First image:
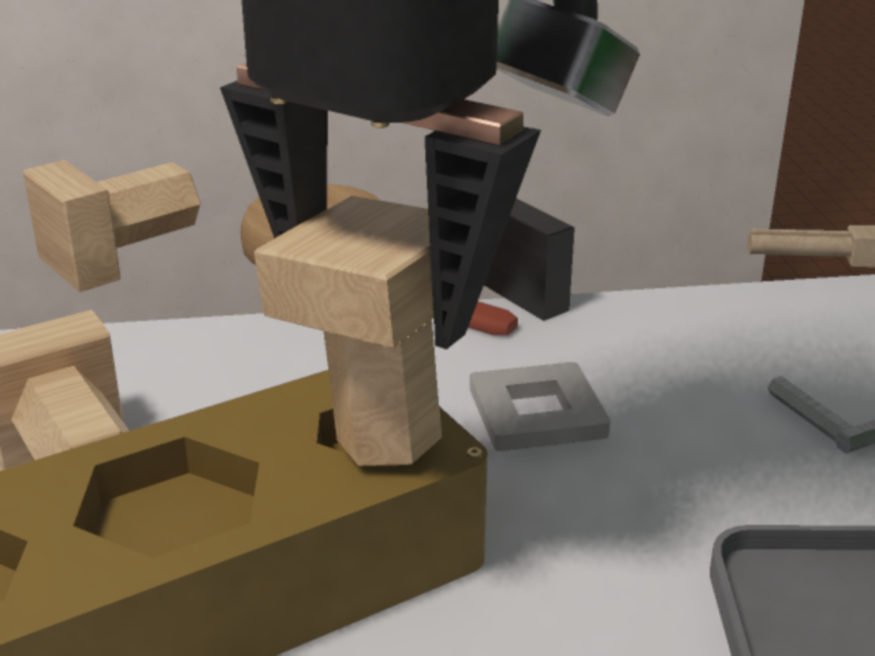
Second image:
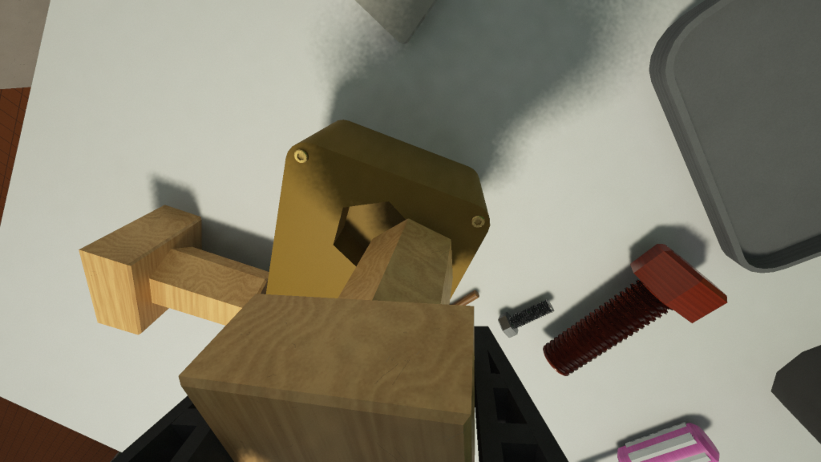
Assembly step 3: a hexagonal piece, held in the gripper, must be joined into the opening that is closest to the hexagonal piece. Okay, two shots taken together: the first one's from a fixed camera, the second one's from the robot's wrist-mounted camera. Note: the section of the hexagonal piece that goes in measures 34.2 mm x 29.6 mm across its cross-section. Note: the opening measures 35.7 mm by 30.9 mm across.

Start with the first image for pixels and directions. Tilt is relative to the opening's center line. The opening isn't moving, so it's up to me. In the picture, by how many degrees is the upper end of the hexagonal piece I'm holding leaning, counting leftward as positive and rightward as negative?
4°
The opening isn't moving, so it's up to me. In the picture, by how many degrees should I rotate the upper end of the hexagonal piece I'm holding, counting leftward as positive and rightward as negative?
-4°
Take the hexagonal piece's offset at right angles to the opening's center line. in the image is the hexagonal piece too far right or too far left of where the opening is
too far right
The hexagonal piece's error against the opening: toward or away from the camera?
Toward
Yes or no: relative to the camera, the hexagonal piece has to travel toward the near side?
No
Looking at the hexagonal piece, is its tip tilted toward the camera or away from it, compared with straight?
toward
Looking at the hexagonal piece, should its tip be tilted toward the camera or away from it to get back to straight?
away
